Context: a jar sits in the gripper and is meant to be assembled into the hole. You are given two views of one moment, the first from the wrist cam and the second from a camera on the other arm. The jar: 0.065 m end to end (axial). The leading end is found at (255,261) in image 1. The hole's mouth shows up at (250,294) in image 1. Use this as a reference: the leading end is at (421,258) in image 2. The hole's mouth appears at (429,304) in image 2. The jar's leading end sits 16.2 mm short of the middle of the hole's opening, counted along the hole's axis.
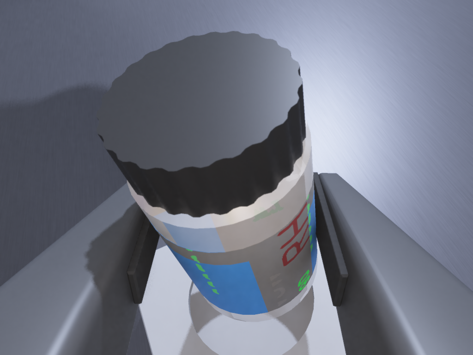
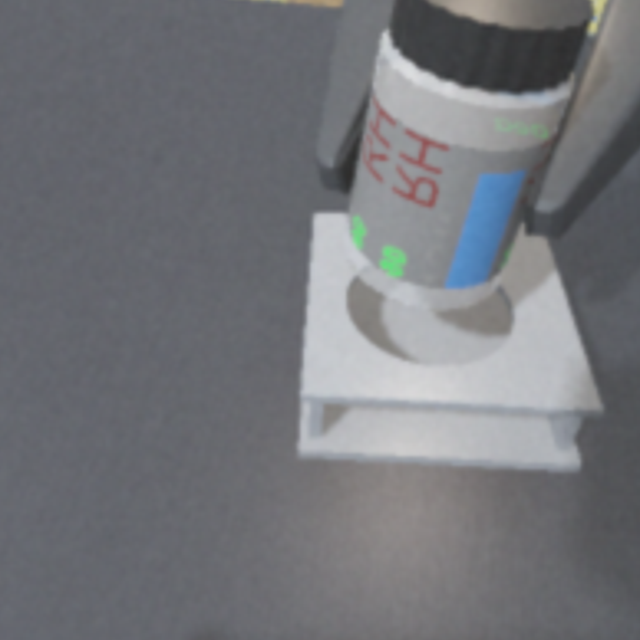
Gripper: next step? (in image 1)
Tilt the jar's rear end 5.2 degrees right, pivoting on its leading end. Shift the jar 3.3 mm left and 3.4 mm to the near side. Then push it straight in.
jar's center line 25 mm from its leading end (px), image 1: (240,217)
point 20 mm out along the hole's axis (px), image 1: (245,268)
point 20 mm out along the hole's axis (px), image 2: (440,240)
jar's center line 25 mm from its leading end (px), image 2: (445,171)
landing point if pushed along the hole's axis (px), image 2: (413,309)
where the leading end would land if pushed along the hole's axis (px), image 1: (258,282)

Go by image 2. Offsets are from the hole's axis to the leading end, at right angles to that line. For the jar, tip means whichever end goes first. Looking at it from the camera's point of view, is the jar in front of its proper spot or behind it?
front

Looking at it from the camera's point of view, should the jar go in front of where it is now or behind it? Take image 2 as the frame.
behind

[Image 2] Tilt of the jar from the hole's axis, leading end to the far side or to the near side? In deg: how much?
far side, 1.2 degrees

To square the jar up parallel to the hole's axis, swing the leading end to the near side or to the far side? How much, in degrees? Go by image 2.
near side, 1.2 degrees
